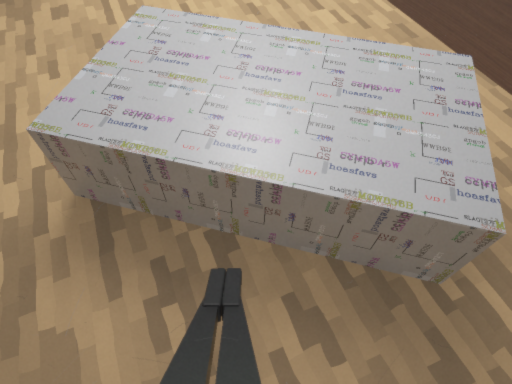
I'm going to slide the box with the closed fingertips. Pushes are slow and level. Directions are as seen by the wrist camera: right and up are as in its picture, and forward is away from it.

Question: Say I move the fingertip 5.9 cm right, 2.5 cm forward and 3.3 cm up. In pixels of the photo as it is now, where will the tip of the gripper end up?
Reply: [343, 200]

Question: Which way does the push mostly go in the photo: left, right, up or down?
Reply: right

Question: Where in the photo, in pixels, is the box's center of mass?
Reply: [271, 126]

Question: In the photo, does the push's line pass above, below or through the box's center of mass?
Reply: Below it

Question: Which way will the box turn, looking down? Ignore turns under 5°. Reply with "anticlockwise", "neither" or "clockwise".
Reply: anticlockwise

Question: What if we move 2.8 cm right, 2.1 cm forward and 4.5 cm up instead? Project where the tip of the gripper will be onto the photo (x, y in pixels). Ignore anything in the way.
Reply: [283, 177]
